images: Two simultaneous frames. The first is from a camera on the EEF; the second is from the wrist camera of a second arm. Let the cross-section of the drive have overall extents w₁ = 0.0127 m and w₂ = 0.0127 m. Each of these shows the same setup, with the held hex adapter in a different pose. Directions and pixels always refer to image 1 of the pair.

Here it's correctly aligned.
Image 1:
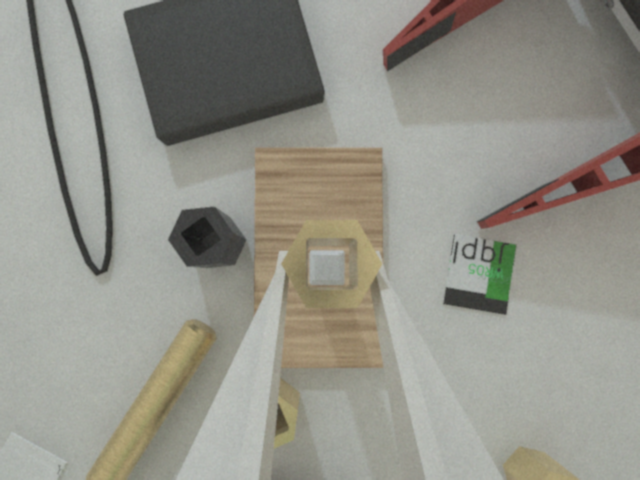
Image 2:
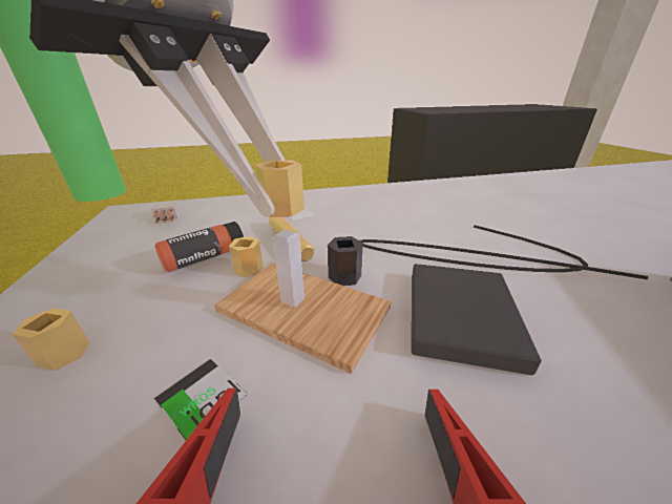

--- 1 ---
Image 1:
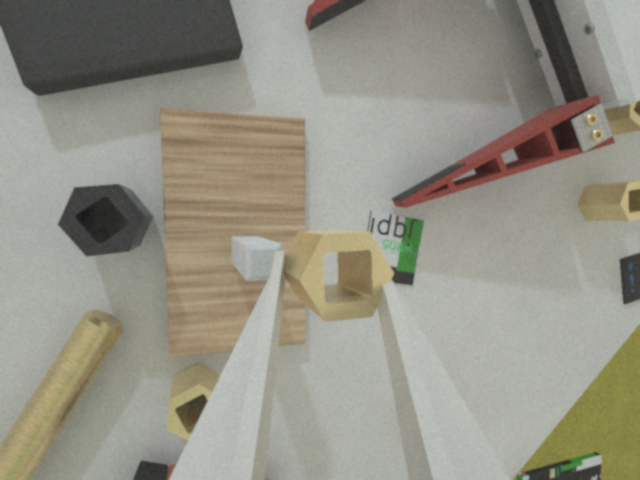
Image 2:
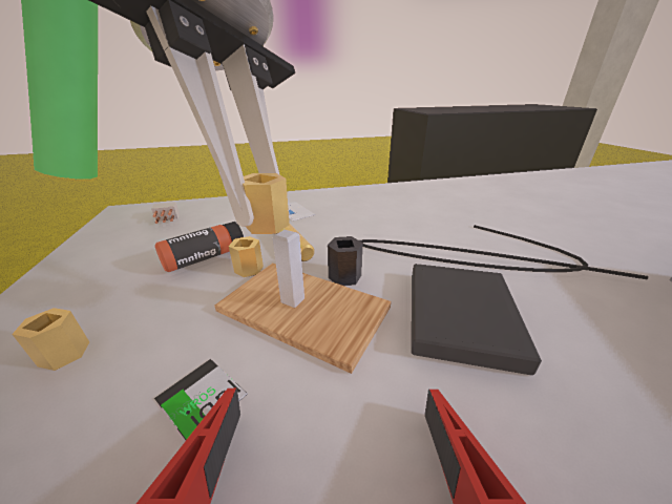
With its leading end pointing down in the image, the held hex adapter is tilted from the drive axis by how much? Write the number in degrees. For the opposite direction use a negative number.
1

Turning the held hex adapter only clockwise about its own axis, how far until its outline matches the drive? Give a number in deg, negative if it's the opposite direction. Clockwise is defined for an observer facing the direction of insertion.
2

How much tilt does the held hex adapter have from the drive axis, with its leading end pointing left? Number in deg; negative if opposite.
-1

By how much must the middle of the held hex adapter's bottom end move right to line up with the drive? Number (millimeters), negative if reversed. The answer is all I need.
-15
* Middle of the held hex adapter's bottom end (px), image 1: (318, 265)
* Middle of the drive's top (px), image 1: (264, 262)

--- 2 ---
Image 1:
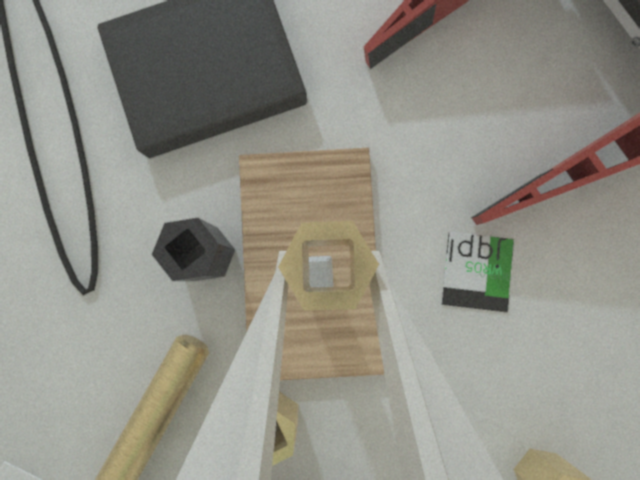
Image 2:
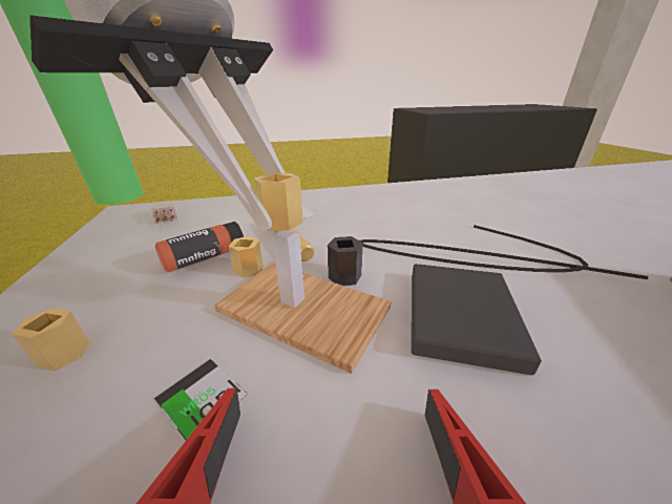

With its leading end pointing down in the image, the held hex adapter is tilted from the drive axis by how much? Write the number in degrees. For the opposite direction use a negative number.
-2

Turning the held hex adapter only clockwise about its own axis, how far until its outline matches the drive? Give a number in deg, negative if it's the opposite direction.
-2

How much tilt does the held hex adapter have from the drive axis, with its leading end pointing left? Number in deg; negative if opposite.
-2

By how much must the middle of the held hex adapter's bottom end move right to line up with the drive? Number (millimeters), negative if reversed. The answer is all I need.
-5
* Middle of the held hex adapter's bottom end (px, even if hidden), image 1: (329, 266)
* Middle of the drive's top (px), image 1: (314, 274)
